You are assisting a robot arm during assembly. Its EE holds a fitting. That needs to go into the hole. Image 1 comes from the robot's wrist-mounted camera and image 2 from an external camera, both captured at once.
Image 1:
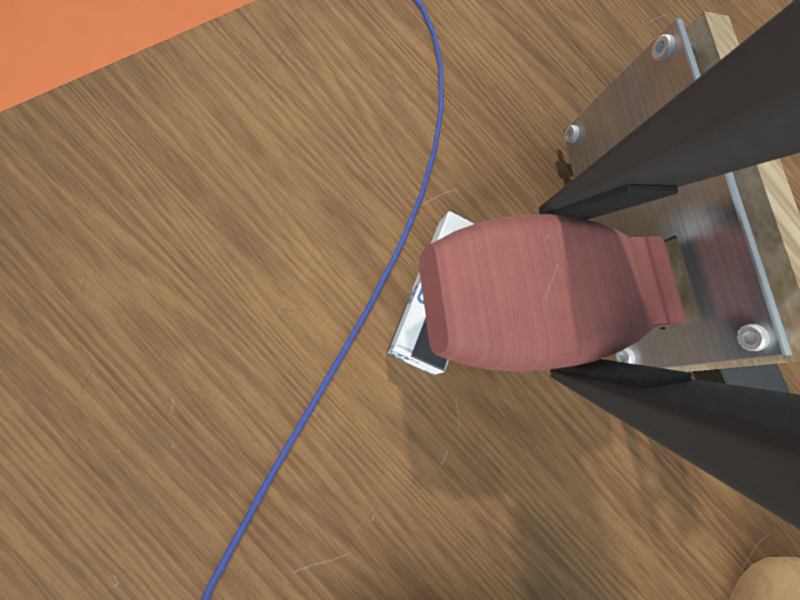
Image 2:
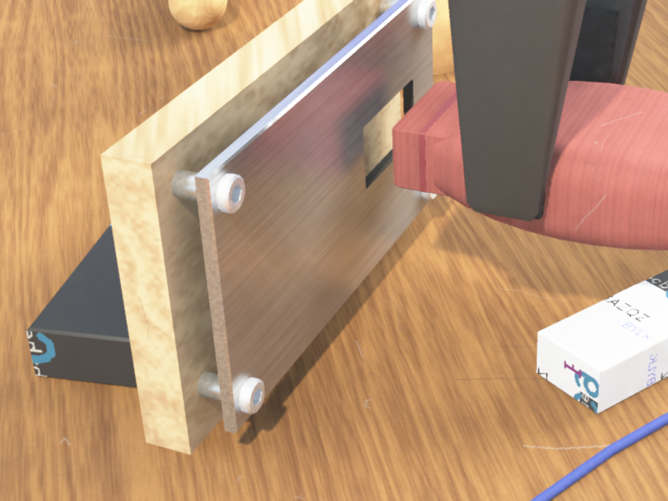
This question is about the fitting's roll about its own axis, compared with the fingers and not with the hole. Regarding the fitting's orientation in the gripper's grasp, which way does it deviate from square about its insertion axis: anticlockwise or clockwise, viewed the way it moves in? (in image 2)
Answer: Anticlockwise
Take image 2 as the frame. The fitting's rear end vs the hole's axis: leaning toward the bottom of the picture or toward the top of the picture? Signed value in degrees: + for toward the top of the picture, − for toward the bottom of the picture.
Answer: 0.1
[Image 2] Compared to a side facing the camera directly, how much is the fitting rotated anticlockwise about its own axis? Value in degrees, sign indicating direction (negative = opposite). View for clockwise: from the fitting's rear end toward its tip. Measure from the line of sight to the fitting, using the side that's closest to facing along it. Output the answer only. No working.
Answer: 28.0
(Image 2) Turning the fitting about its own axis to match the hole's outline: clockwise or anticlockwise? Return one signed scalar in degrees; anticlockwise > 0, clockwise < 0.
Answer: 0.0
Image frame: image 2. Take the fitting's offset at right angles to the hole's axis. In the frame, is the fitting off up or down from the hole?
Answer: up
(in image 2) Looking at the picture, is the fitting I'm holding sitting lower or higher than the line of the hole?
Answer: higher
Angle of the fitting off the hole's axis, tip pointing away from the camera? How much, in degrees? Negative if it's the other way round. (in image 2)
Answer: -0.1
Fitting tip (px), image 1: (655, 284)
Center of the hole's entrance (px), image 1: (667, 283)
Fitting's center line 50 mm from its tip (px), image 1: (516, 293)
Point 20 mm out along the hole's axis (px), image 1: (617, 287)
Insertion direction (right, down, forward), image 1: [0.95, -0.06, 0.31]
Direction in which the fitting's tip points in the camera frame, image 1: [0.95, -0.06, 0.31]
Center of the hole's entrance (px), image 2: (390, 132)
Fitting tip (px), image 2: (415, 132)
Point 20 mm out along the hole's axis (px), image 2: (474, 146)
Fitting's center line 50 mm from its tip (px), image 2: (639, 167)
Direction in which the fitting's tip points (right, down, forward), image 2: [-0.90, -0.18, 0.40]
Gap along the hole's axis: 6 mm
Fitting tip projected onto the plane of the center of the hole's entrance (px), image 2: (390, 128)
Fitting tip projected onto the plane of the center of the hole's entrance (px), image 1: (670, 283)
